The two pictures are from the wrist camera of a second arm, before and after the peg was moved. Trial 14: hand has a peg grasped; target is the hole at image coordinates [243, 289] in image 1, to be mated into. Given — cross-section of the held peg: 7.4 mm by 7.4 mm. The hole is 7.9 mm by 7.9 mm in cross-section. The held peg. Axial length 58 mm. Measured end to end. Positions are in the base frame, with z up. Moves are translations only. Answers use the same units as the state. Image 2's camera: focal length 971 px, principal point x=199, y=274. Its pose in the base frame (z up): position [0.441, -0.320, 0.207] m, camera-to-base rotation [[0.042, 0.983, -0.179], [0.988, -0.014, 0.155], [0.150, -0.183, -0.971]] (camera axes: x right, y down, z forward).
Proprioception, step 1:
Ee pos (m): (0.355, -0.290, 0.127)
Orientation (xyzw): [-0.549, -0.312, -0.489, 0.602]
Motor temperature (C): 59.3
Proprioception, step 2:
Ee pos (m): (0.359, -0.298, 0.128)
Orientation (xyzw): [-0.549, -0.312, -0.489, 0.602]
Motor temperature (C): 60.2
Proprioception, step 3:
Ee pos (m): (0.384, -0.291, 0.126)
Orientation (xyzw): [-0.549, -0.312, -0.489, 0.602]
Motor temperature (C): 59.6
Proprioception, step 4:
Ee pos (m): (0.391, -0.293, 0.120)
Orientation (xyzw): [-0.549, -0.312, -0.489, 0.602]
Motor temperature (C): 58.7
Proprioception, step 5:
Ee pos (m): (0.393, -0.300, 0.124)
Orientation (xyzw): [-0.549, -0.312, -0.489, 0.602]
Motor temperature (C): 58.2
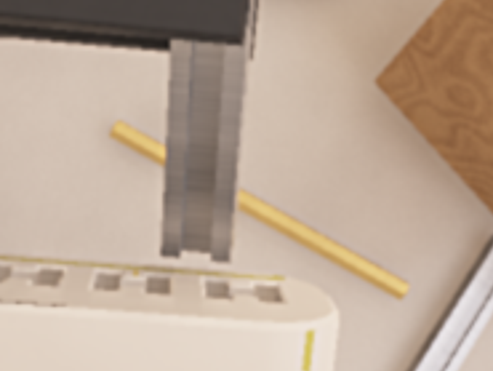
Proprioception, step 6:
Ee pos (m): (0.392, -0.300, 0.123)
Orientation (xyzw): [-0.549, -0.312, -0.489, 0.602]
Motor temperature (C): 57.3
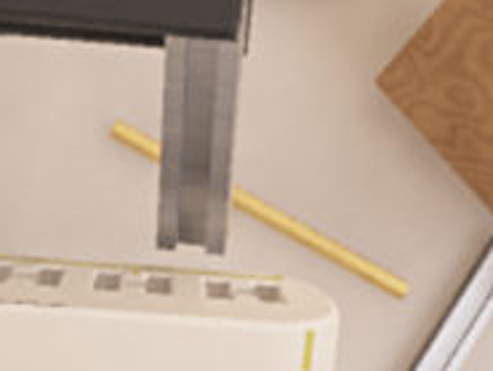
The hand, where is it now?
(0.392, -0.300, 0.123)
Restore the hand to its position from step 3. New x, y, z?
(0.384, -0.291, 0.126)
